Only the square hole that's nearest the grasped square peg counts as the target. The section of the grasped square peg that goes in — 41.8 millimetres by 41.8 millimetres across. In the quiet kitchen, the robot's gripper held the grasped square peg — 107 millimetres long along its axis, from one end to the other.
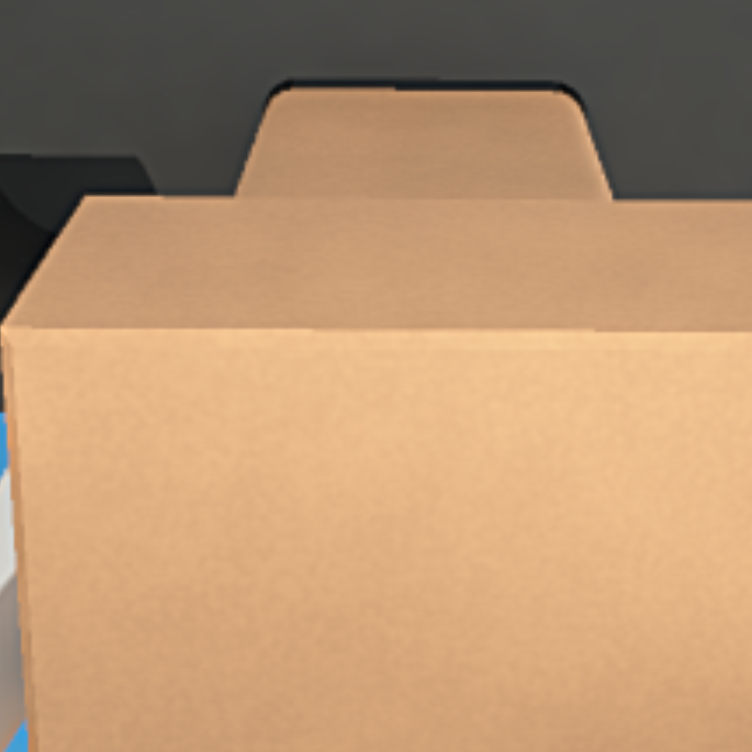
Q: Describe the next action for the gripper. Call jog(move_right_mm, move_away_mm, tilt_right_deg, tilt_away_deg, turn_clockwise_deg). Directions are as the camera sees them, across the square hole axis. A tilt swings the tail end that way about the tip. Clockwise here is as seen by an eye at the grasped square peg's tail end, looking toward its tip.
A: jog(0.1, 0.0, 0, 0, 0)
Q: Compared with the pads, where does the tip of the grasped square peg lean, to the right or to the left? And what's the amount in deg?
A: 0°
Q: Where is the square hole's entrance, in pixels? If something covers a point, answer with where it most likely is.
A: [424, 233]
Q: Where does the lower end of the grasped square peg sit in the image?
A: [423, 242]
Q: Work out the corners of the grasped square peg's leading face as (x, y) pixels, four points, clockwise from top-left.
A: [264, 88], [584, 92], [573, 386], [269, 385]
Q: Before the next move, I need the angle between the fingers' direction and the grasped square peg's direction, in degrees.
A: 9°
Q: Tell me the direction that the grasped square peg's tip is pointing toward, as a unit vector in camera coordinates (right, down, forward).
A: [-0.03, -0.29, 0.96]
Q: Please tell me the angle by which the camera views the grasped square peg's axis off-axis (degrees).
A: 19°
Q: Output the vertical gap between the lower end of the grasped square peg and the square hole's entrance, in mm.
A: 3 mm
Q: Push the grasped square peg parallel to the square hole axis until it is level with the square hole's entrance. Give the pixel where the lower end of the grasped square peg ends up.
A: [423, 234]
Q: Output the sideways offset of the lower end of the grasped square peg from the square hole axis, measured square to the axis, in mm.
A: 0 mm
